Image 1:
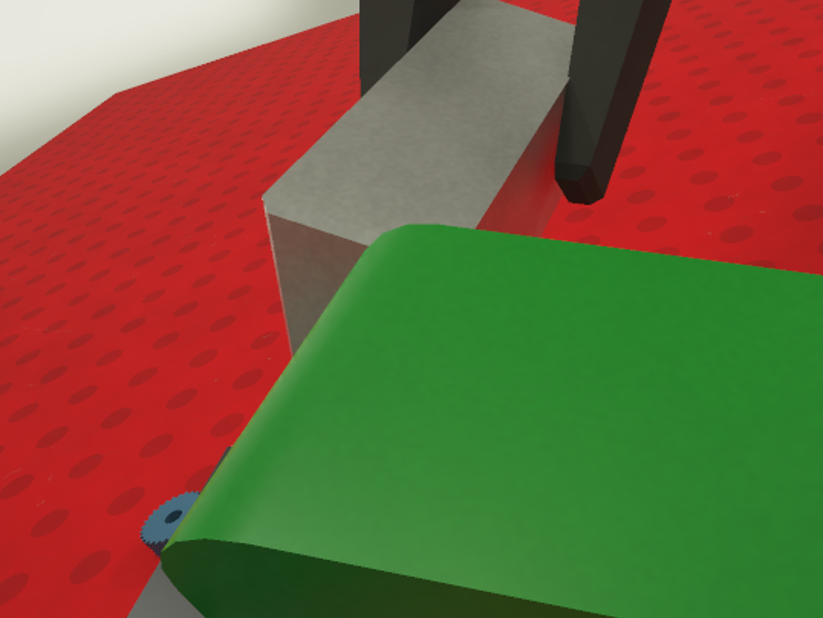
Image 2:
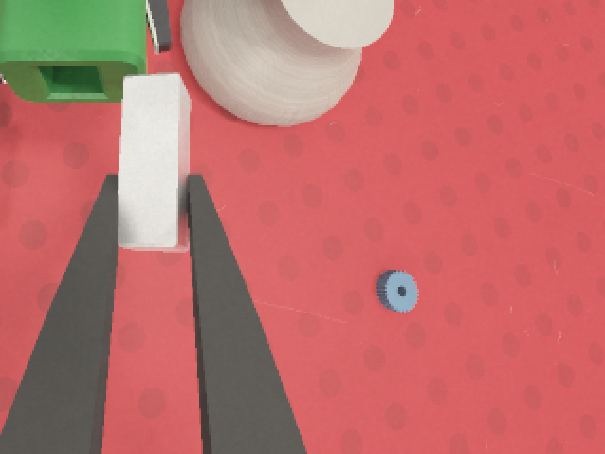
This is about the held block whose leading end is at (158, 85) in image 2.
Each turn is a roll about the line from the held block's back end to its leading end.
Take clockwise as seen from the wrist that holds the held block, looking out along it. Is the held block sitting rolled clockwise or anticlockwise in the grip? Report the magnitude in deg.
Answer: anticlockwise, 12°
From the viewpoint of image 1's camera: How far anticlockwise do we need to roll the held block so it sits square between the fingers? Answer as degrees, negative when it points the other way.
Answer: 12
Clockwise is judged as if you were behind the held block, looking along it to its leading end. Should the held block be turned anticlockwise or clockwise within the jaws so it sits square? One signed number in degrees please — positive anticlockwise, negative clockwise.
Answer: -12
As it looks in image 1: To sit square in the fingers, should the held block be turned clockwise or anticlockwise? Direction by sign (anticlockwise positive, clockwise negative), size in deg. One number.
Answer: 12
